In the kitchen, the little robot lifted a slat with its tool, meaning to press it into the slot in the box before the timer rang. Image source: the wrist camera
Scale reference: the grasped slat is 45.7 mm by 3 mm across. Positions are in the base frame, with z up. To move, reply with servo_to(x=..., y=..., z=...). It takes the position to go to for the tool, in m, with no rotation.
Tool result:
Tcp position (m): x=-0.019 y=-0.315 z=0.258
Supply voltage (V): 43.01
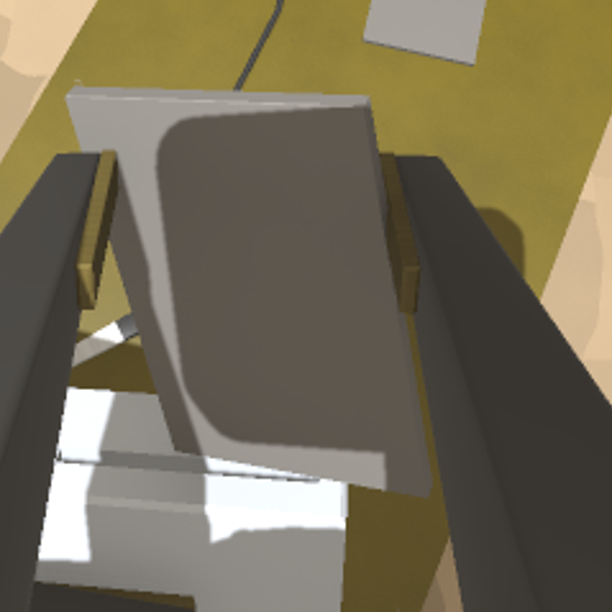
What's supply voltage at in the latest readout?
43.01 V
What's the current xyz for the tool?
x=-0.019 y=-0.315 z=0.258
